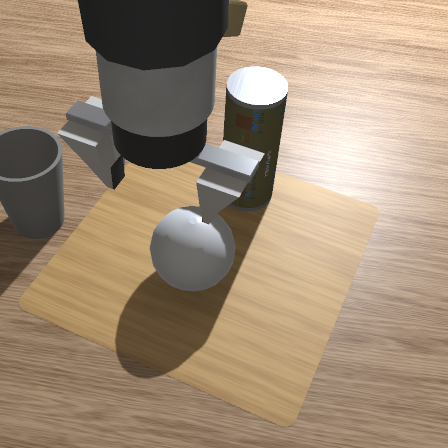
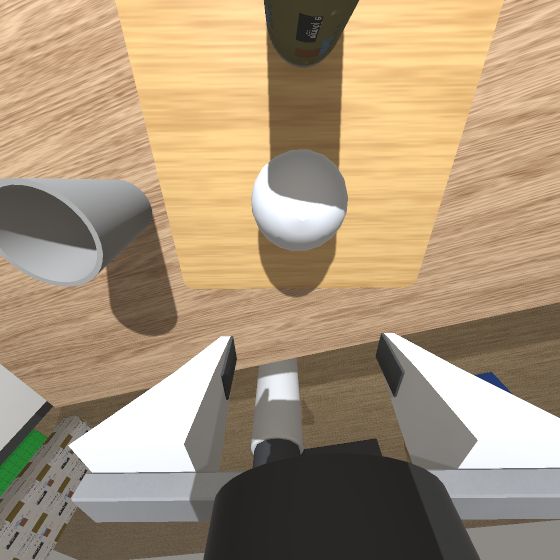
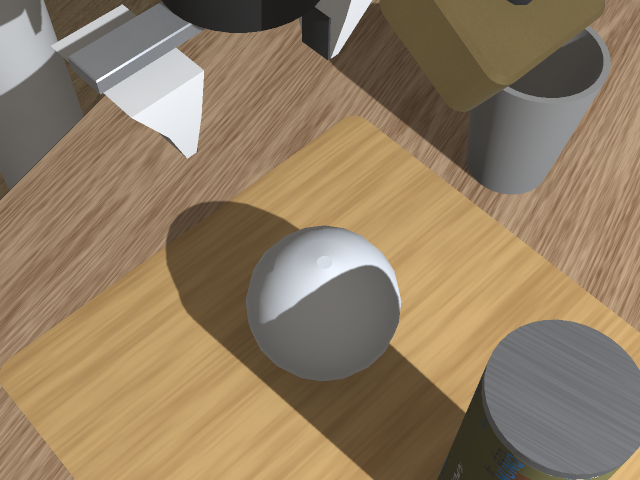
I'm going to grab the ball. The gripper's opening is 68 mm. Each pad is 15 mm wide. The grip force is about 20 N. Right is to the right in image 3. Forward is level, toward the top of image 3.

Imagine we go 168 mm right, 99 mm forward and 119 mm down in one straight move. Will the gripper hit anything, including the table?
Yes
